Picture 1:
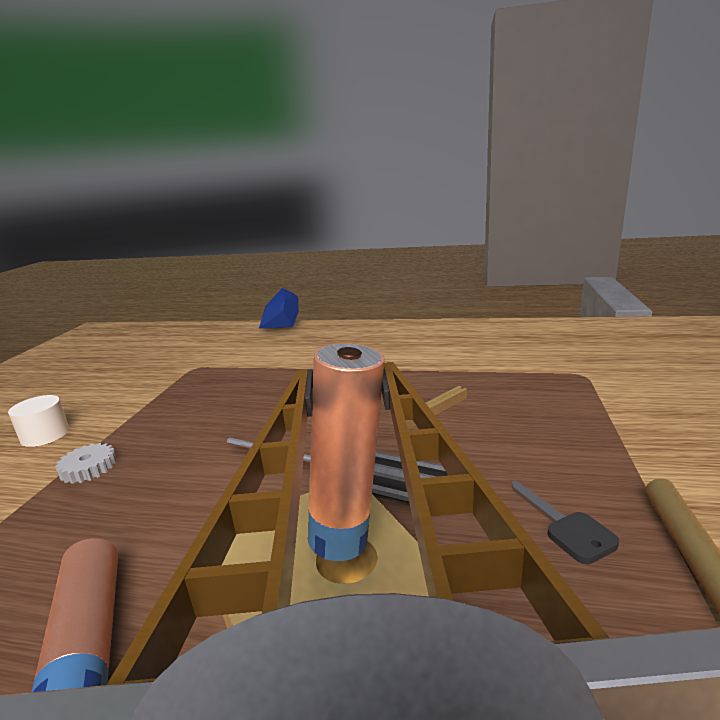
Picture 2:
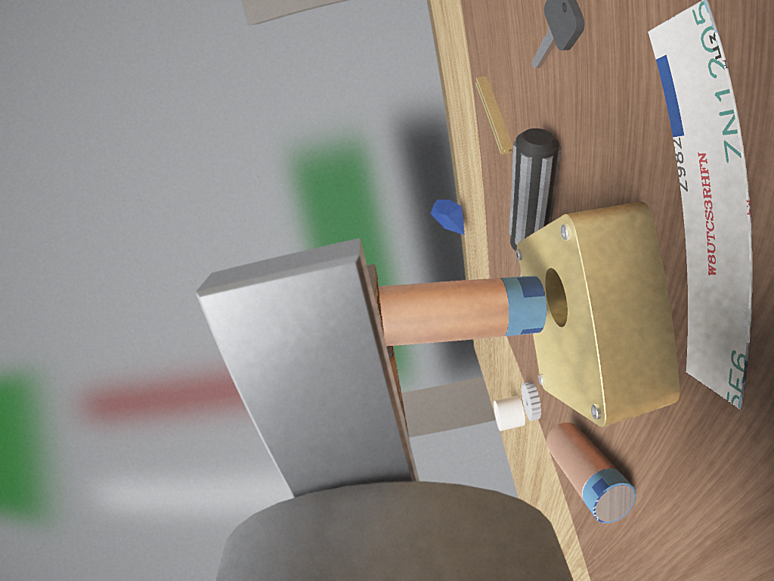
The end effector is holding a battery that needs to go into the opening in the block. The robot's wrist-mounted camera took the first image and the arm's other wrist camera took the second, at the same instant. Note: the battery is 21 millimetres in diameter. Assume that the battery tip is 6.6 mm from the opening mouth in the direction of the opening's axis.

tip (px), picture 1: (337, 539)
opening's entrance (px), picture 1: (346, 558)
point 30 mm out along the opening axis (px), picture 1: (338, 489)
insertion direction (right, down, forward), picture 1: [0.07, 0.92, 0.39]
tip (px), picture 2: (536, 304)
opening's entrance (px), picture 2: (555, 297)
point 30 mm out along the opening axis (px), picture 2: (476, 314)
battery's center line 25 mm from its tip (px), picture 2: (470, 309)
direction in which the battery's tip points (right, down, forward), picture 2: [1.00, -0.07, 0.00]
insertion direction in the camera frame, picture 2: [0.98, -0.20, -0.06]
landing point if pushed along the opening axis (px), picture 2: (553, 300)
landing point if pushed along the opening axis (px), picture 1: (339, 553)

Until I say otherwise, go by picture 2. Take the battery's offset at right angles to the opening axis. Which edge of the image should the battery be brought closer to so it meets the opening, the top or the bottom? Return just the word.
top

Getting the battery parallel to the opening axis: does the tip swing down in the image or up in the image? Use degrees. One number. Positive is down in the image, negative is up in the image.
-7

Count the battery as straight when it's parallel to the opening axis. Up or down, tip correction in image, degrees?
Up 7°

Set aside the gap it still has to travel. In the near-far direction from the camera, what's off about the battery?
It's too far from the camera.

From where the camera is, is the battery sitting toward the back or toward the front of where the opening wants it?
back

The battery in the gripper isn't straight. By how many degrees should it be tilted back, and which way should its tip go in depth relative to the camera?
4°, tip toward the camera

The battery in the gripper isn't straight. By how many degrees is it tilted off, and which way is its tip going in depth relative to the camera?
4°, tip away from the camera
